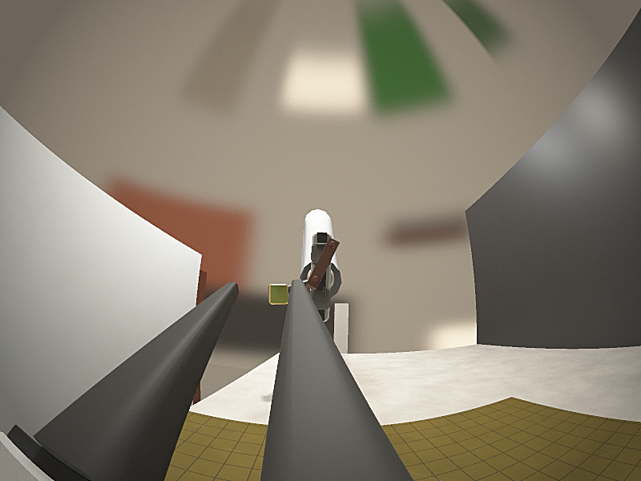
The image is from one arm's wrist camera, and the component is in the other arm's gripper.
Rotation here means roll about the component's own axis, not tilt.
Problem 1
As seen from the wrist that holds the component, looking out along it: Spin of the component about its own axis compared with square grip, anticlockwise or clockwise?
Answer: Anticlockwise

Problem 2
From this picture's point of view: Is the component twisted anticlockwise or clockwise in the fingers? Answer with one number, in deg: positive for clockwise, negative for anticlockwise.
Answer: +24

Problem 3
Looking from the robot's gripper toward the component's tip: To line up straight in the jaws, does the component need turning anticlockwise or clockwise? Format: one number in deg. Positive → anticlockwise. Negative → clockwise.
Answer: -24
